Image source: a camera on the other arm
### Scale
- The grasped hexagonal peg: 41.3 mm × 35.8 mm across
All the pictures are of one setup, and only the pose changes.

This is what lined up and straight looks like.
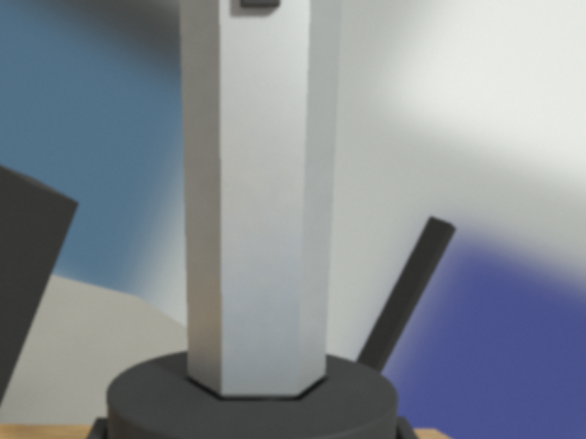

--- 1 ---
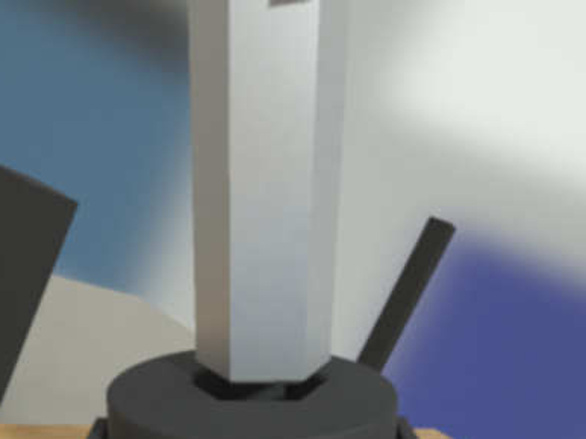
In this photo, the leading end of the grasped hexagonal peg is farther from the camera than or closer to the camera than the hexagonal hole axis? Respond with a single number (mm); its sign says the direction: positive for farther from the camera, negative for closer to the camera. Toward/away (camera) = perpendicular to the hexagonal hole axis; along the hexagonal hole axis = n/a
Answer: 4.3
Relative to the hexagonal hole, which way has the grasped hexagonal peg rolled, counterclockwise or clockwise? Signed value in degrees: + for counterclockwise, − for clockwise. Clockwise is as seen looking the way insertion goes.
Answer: 0
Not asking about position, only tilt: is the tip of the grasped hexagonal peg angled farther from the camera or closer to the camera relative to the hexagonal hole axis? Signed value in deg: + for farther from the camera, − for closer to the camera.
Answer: 2
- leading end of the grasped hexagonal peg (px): (262, 363)
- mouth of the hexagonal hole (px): (256, 378)
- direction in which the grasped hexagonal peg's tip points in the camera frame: [0.01, 0.94, 0.33]

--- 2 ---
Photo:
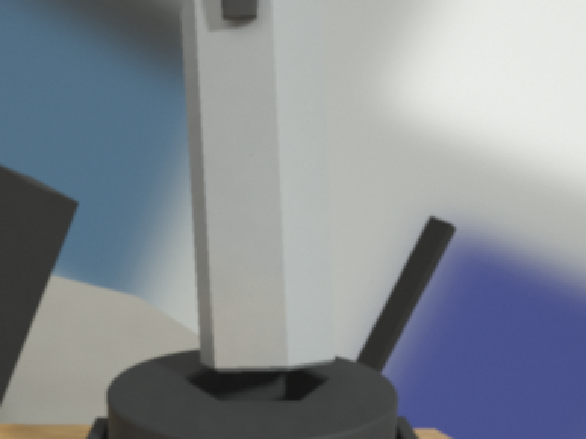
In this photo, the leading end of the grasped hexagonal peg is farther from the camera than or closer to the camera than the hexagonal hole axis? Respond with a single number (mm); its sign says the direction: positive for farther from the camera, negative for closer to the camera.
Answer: 0.3
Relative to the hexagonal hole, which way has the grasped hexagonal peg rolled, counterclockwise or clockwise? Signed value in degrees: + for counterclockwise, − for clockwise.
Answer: -16
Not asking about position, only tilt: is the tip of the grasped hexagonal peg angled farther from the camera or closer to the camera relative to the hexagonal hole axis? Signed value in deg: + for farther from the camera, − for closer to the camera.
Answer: -12
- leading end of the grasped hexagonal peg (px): (265, 364)
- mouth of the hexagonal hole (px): (256, 378)
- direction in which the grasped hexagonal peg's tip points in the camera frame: [0.05, 0.99, 0.09]

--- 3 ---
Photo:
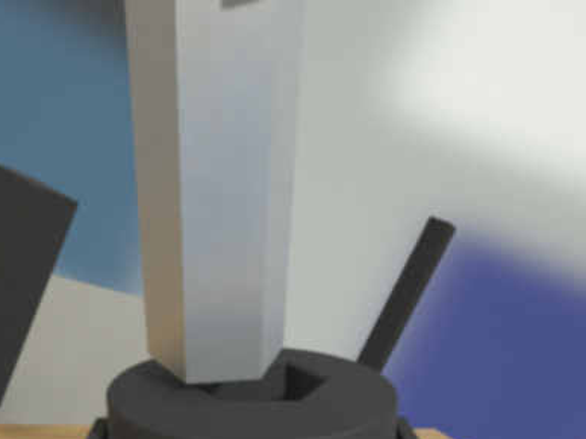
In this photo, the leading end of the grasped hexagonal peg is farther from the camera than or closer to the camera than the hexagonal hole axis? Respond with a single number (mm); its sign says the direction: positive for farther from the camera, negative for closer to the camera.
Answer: 2.2
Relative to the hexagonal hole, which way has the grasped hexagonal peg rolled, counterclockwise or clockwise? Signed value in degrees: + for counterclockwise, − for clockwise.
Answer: 7
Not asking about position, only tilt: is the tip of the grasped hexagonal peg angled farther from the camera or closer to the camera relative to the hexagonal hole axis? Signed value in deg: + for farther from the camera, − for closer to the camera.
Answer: 13
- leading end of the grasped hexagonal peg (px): (216, 353)
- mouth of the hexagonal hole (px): (256, 378)
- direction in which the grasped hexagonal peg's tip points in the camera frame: [-0.01, 0.86, 0.51]

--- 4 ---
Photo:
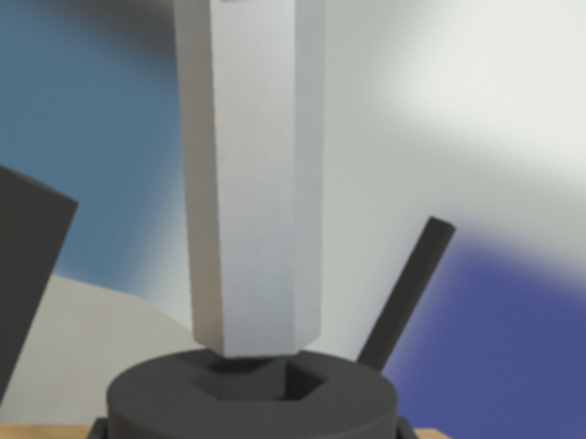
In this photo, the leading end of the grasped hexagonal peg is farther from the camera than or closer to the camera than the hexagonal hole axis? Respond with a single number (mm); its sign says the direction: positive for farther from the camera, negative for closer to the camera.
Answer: 16.0
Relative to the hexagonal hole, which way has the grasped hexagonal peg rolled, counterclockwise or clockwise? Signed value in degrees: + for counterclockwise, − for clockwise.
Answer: 0
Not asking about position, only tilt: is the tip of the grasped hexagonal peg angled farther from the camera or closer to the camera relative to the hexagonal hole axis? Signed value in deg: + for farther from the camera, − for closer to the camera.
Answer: 2
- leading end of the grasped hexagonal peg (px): (256, 341)
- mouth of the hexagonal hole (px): (256, 378)
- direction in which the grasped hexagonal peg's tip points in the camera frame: [0.04, 0.94, 0.33]

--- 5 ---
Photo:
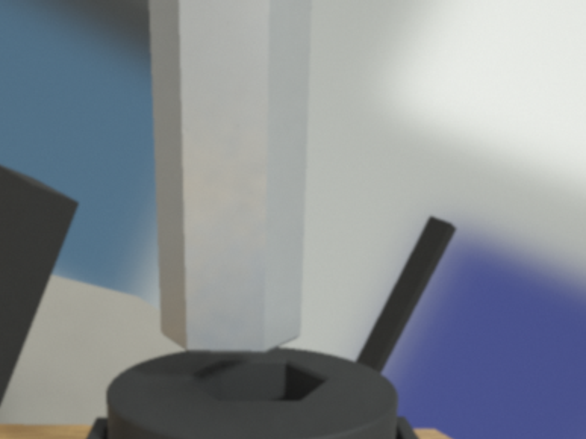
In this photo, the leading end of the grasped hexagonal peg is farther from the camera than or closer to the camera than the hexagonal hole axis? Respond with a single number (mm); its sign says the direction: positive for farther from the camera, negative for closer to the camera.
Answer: -1.1
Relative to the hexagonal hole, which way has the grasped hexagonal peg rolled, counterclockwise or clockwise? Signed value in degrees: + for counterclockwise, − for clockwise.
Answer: -5
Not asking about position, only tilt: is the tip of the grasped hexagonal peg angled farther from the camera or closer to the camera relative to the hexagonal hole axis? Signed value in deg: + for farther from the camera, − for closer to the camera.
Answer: 0
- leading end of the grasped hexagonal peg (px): (230, 337)
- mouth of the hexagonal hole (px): (256, 378)
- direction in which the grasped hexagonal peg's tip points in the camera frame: [0.01, 0.96, 0.29]

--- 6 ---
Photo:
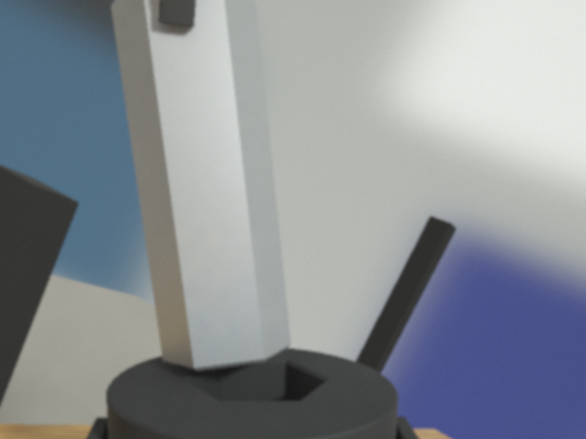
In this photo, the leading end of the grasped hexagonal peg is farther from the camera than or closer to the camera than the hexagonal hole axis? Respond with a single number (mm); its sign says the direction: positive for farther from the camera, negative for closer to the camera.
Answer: 11.7
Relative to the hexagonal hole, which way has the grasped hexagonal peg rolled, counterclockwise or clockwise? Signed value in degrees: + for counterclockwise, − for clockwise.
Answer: 2
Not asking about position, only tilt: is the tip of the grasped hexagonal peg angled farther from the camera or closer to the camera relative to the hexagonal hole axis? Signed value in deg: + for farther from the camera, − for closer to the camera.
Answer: -5
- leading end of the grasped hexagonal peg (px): (227, 355)
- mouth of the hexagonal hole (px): (256, 378)
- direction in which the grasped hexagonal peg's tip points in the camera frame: [0.12, 0.97, 0.20]

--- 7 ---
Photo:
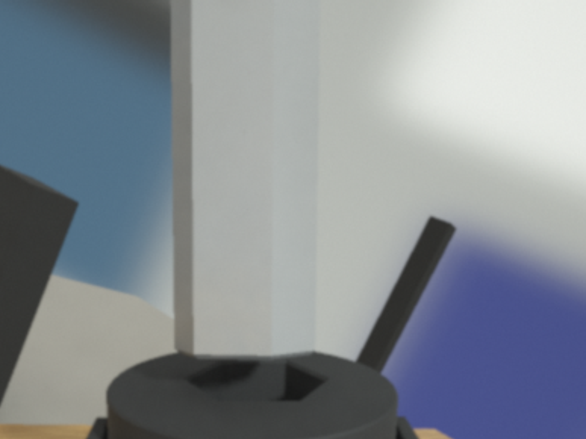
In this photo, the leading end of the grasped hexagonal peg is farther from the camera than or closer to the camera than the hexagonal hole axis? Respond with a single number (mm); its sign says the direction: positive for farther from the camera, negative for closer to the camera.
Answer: -6.0
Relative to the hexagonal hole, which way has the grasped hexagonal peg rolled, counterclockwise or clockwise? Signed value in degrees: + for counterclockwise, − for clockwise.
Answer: -11
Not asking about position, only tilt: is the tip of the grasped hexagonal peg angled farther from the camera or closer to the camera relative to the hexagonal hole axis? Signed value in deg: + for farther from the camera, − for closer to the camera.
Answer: -11
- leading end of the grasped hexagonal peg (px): (243, 353)
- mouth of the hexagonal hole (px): (256, 378)
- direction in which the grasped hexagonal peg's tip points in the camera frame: [0.00, 0.99, 0.11]
